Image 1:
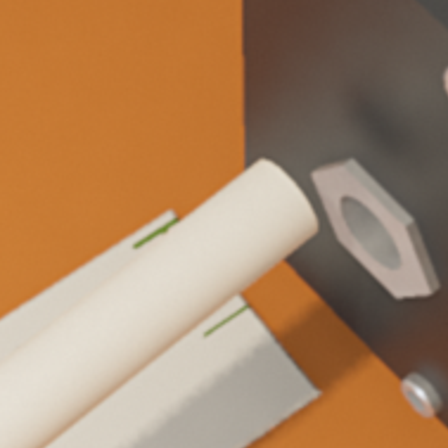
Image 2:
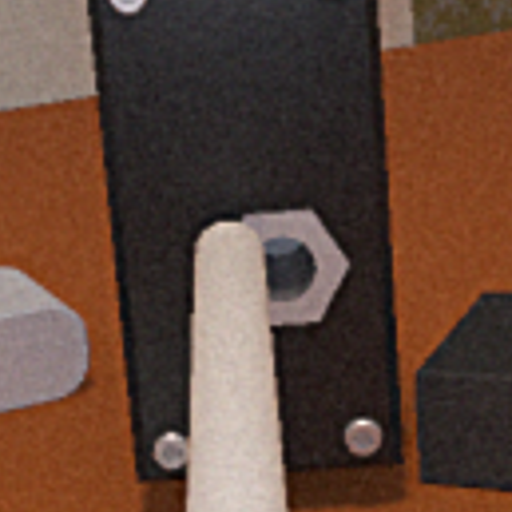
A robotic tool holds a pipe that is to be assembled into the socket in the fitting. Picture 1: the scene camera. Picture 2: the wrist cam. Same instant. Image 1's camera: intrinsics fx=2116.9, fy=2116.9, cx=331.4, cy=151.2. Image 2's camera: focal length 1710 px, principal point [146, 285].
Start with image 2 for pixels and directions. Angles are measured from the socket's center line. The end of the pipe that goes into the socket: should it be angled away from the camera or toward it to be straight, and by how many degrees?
Away from the camera, 2°
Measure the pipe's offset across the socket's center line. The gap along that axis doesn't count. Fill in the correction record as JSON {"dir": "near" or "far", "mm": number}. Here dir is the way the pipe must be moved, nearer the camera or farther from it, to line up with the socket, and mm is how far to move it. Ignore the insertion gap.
{"dir": "far", "mm": 4}
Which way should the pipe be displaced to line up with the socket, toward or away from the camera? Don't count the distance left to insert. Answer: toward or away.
away
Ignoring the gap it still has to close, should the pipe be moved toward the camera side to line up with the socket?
No
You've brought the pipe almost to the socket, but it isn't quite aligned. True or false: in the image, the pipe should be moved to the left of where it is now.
False
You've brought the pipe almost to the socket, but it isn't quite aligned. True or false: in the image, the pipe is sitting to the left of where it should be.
True
